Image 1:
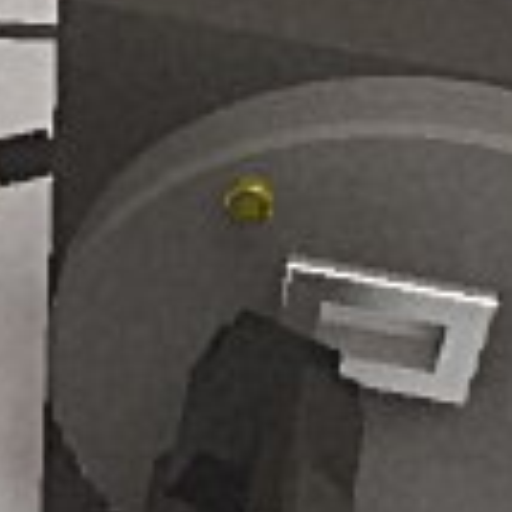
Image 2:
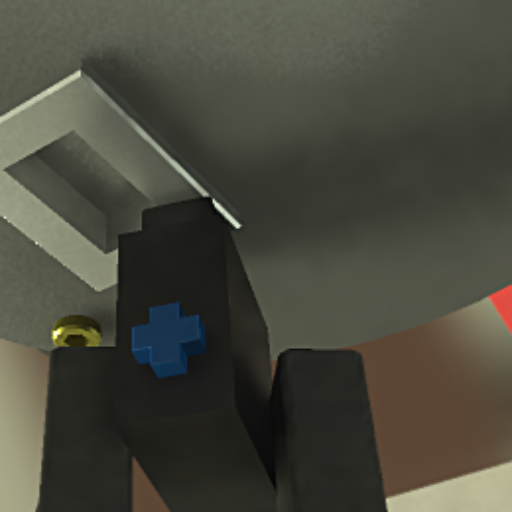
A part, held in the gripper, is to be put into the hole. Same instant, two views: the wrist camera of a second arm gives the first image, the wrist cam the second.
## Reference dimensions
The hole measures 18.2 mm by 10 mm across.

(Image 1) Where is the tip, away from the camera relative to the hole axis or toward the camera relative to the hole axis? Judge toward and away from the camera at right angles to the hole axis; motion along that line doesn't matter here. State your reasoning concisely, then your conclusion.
Image 1: tip at [280, 345], hole at [379, 338]
Image 2: tip at [195, 244], hole at [90, 196]
Let g be the gap along the axis, d the offset away from image 1's camera, and s the offset to the right in image 1
s ≈ -13.9 mm
In image 1 it looks 2.7 mm out along the axis: 0.72 g + 0.69 d + 0.02 s = 2.7
In image 2 it looks 5.0 mm out along the axis: 0.74 g - 0.46 d - 0.49 s = 5.0
Solving: g = 0.1 mm, d = 4.2 mm
Final answer: Away
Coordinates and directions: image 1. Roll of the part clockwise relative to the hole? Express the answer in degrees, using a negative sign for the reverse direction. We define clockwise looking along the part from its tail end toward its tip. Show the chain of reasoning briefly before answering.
Across its tip, its midline runs from [233, 324] to [327, 366]
Matched to the hole, that would run from [228, 335] to [332, 354]
So it's rolled about 19° clockwise
Final answer: 19
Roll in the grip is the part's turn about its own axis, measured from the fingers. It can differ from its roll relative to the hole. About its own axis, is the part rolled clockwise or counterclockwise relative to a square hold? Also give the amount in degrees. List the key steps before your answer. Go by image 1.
Across its tip, its midline runs from [233, 324] to [327, 366]
Square in the fingers, that would run from [242, 314] to [317, 375]
So it's rolled about 18° counterclockwise
Final answer: Counterclockwise, 18°
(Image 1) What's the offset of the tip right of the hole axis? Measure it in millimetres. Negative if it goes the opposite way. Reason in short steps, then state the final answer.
Tip at [280, 345], hole at [379, 338]
Gap along the axis ≈ 0.1 mm
Pushed straight in, it lands at [280, 344]
Its miss has a component of 96.2 px left
Scale that way ≈ 6.91 px/mm
Offset = 96.2 / 6.91 = 13.9 mm
Final answer: -13.9
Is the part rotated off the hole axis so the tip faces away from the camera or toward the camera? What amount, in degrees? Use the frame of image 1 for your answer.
0°
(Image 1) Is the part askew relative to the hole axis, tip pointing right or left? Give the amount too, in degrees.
0°
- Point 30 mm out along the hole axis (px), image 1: [355, 501]
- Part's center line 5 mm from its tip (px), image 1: [276, 371]
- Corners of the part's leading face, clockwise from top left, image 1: [244, 307], [339, 350], [315, 381], [222, 340]
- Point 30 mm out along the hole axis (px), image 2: [78, 434]
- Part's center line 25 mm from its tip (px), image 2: [203, 432]
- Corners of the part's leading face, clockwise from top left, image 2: [144, 208], [210, 195], [242, 276], [182, 288]
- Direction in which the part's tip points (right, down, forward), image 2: [0.01, -0.75, 0.66]
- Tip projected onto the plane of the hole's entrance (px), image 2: [195, 243]
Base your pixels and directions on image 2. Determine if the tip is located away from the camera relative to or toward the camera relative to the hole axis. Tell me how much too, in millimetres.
Away, 8.1 mm
